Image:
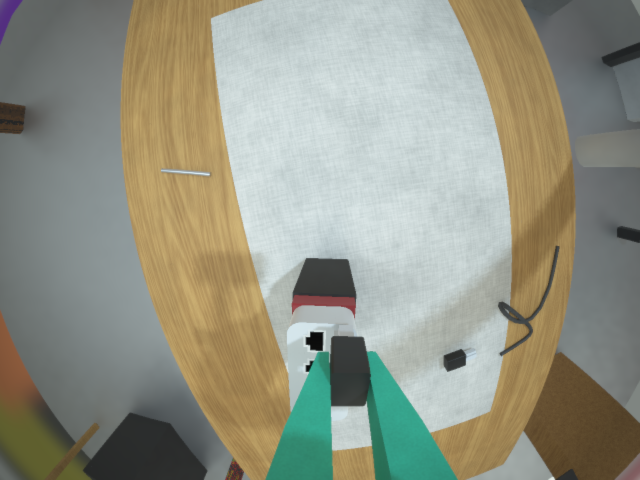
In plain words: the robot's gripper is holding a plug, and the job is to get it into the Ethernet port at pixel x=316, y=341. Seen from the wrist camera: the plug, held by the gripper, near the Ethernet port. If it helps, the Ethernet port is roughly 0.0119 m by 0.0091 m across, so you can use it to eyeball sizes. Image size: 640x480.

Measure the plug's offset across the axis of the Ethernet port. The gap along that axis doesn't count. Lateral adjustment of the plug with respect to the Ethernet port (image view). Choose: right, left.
Left

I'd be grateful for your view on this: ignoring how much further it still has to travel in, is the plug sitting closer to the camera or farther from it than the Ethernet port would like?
closer
